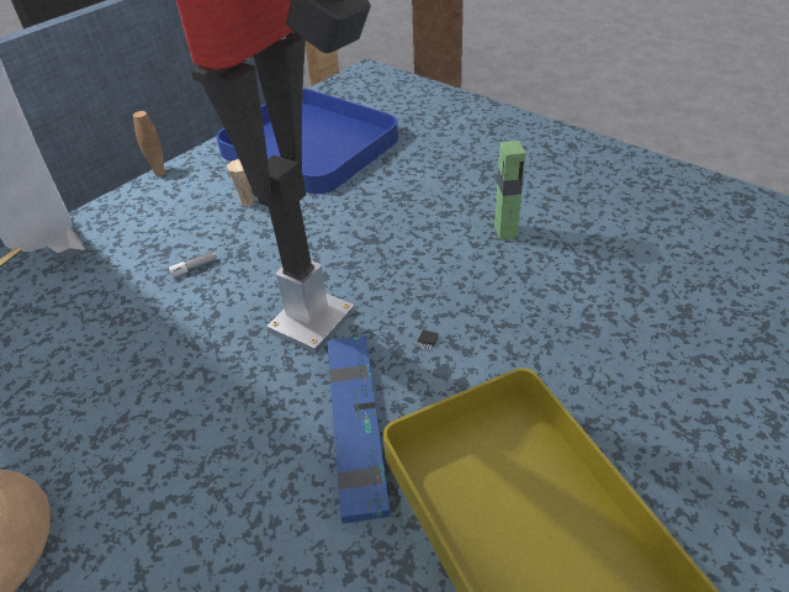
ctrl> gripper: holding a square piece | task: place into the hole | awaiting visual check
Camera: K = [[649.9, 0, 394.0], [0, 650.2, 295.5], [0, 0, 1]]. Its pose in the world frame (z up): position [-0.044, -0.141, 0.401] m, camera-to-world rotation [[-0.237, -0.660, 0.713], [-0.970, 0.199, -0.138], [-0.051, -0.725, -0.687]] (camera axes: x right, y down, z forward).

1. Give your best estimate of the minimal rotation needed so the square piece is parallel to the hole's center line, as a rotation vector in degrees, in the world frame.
[1, 0, 0]

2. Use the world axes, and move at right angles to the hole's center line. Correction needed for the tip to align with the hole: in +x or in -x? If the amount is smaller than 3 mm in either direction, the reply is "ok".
ok

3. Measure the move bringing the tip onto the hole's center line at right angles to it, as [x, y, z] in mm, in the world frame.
[0.9, -0.6, 0.0]

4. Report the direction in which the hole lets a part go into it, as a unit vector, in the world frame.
[0.00, 0.00, -1.00]

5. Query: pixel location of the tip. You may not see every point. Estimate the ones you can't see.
(297, 267)

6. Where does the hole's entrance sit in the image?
(298, 269)

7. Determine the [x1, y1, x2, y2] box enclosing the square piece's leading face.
[283, 258, 311, 276]

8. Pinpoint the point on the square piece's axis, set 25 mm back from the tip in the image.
(292, 243)

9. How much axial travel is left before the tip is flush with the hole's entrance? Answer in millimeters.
3 mm

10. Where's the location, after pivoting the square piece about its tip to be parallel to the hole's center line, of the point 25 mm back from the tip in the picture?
(292, 243)

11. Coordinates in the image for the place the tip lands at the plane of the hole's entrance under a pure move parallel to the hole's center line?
(298, 270)
